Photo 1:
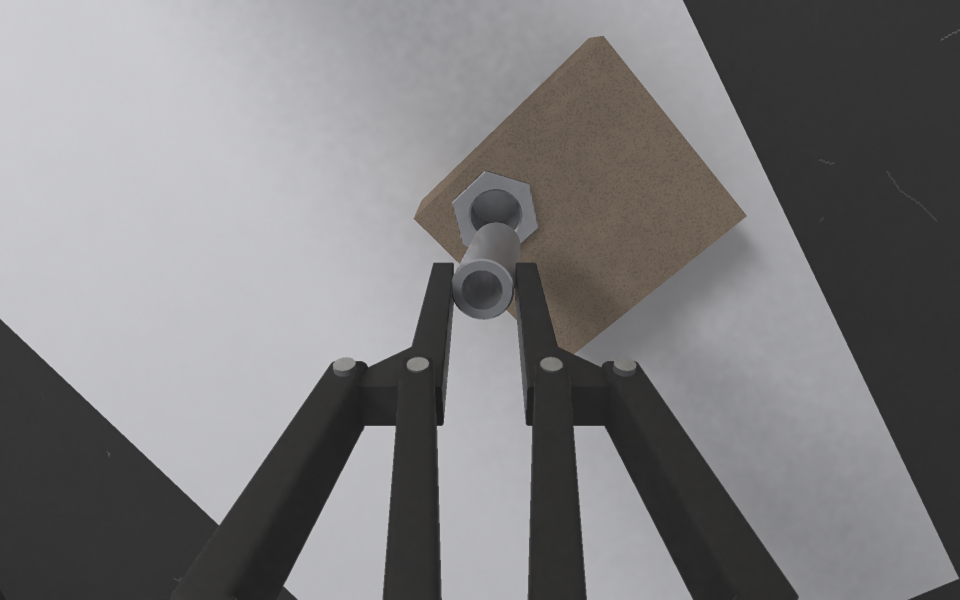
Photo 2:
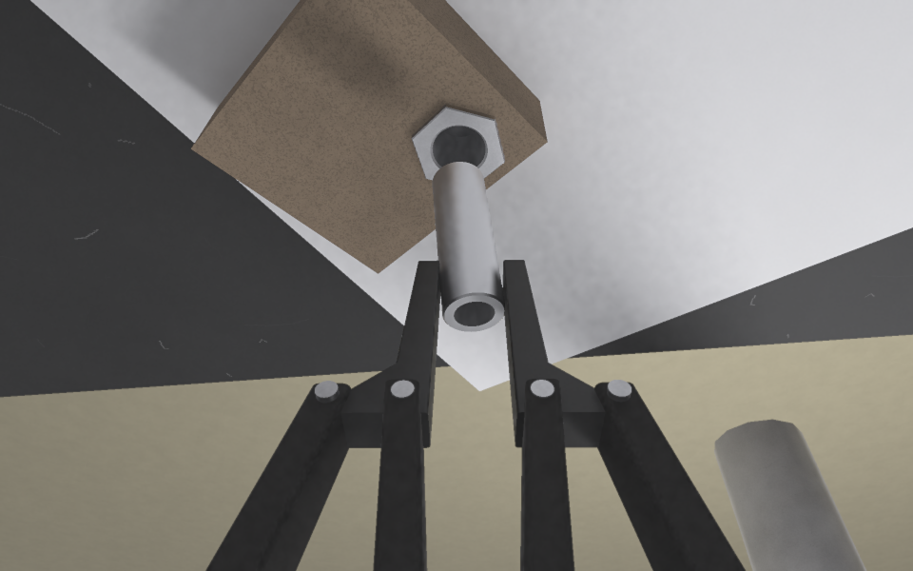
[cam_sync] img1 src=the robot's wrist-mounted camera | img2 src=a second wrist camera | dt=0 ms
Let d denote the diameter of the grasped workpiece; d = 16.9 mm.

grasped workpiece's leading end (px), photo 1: (496, 246)
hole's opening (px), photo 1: (495, 215)
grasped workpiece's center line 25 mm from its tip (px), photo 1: (490, 263)
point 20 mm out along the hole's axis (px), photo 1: (496, 230)
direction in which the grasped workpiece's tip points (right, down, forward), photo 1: [0.09, -0.30, 0.95]
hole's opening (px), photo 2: (459, 151)
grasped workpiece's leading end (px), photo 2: (458, 182)
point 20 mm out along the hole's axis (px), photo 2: (458, 183)
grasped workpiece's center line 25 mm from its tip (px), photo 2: (464, 237)
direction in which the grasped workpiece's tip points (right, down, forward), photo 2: [-0.08, -0.76, 0.64]
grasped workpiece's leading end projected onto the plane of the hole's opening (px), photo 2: (459, 140)
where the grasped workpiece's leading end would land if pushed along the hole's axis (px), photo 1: (495, 226)

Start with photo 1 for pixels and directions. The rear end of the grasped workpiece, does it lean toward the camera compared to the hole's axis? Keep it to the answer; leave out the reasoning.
yes

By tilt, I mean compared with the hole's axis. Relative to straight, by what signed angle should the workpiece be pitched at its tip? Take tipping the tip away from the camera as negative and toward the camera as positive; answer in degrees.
+5°

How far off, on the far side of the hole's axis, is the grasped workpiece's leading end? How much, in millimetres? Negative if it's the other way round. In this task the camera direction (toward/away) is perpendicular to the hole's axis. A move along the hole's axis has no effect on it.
4.3

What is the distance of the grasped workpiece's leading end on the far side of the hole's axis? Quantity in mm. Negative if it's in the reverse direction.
4.3

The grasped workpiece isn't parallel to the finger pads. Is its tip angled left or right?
right
